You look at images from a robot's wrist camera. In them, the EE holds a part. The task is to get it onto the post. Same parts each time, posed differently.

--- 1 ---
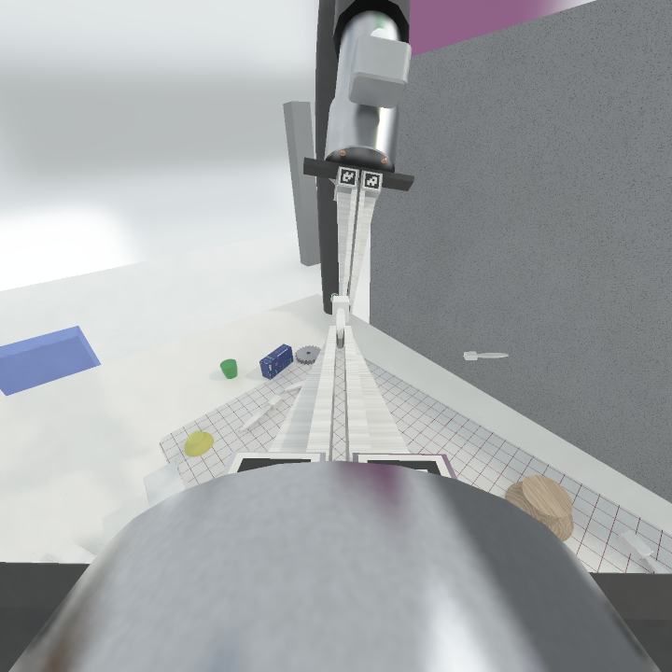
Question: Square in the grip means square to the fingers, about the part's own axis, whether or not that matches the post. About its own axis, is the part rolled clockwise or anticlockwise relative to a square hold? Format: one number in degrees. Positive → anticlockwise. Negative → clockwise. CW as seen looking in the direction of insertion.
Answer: 0
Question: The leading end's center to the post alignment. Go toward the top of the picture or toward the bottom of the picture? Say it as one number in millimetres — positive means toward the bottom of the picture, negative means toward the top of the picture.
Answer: 3.4
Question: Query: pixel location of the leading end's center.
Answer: (340, 305)
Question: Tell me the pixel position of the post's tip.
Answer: (348, 308)
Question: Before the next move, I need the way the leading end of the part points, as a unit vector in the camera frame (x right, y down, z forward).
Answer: [0.01, -0.32, 0.95]

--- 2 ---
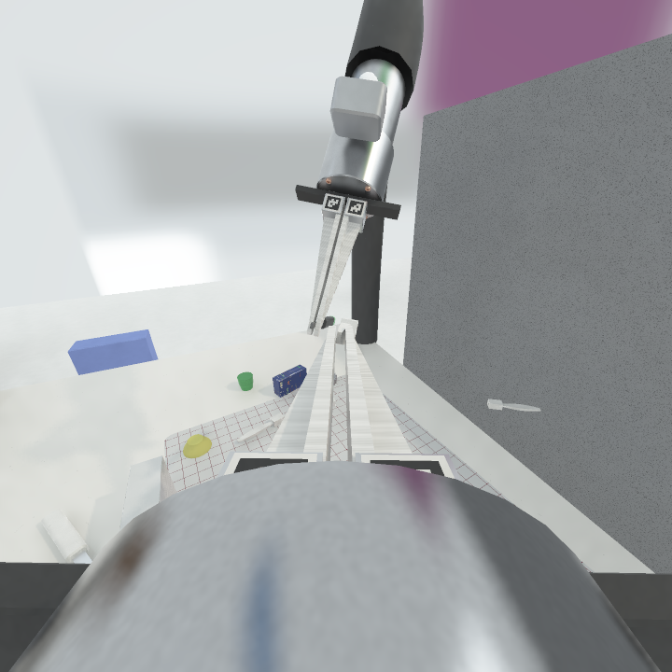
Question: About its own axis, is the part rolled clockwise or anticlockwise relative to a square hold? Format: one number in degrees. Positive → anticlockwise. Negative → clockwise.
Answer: -11
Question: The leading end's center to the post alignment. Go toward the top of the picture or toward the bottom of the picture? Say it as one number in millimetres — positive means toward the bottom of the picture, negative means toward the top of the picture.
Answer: -1.9
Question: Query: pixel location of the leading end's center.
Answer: (349, 328)
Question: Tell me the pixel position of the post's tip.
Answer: (311, 325)
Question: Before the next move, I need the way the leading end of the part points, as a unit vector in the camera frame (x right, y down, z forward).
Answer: [0.10, -0.07, 0.99]

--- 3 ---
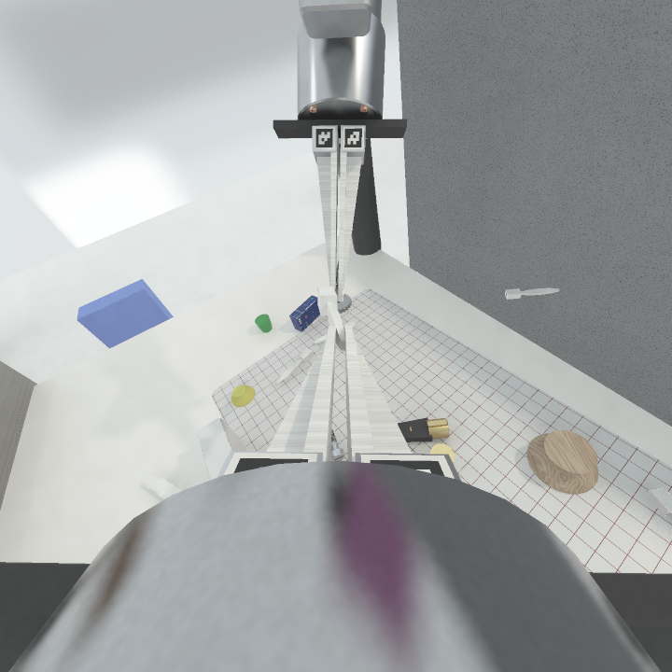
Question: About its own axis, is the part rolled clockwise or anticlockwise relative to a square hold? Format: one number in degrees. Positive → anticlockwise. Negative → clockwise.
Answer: 0
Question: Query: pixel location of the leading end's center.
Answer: (325, 296)
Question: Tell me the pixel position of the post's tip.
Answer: (335, 296)
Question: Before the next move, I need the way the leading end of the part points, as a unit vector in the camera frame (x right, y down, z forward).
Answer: [-0.14, -0.41, 0.90]

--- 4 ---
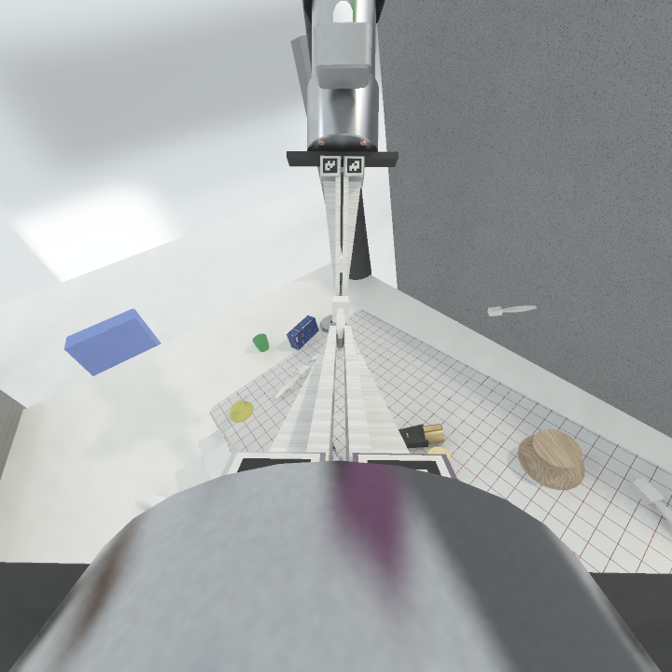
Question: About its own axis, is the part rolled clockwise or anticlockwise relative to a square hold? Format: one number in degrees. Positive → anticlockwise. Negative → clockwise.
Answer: 0
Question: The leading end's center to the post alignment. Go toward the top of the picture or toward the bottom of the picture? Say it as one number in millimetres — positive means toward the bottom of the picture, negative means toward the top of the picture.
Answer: 0.0
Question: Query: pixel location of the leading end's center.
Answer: (340, 305)
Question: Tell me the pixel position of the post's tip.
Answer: (340, 297)
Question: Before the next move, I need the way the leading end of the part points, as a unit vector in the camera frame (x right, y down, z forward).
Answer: [0.01, -0.32, 0.95]

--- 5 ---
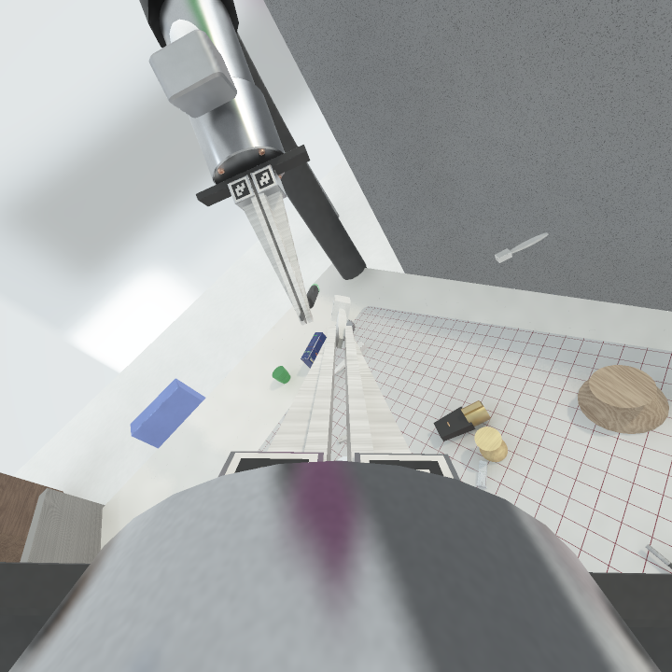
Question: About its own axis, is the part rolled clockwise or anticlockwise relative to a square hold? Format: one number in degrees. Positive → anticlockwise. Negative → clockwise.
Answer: -10
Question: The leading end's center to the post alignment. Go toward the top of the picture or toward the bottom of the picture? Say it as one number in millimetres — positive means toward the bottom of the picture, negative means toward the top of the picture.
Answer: 10.5
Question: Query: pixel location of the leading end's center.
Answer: (340, 305)
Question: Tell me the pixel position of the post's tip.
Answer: (301, 318)
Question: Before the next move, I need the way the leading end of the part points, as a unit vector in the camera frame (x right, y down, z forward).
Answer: [0.01, -0.32, 0.95]

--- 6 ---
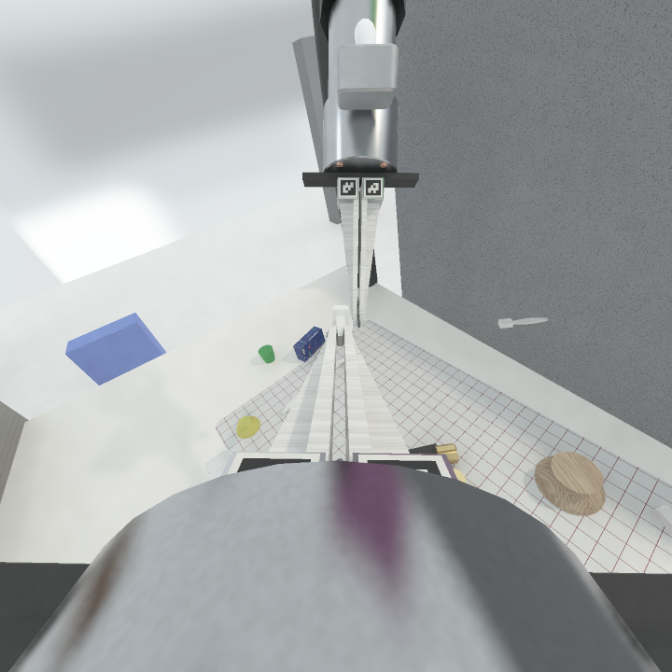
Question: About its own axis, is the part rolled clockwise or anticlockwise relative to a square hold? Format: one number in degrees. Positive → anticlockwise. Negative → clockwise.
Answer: 0
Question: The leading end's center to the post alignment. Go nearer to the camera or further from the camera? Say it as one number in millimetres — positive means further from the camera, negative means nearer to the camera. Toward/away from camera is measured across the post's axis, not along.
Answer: 13.1
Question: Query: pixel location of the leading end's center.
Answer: (340, 314)
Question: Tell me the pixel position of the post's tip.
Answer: (359, 324)
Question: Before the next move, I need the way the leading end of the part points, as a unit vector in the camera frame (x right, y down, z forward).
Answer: [0.01, -0.22, 0.98]

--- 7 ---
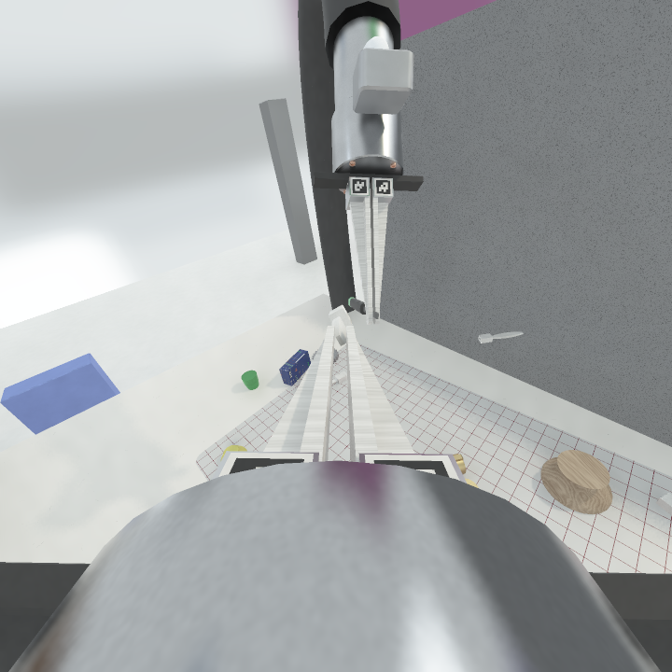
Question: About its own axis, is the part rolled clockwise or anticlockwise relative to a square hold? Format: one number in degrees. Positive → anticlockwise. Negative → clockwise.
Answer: 30
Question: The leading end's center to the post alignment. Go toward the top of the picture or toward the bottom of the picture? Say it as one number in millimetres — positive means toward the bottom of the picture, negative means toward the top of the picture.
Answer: 1.2
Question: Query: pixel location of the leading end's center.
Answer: (340, 316)
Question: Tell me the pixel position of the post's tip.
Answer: (377, 316)
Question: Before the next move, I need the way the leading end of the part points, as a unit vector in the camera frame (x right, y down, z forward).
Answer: [0.01, -0.20, 0.98]

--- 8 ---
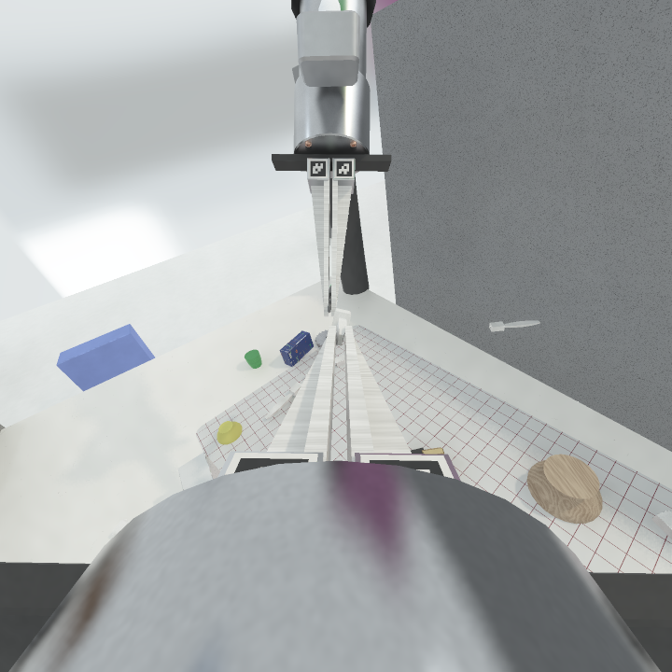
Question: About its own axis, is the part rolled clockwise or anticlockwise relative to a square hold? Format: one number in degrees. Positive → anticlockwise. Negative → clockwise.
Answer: -12
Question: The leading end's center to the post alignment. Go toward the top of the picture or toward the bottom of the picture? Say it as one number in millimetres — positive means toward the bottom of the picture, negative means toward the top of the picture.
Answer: -6.7
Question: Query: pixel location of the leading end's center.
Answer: (341, 318)
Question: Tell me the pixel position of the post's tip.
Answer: (329, 309)
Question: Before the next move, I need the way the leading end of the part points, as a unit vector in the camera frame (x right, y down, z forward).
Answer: [0.01, -0.18, 0.98]
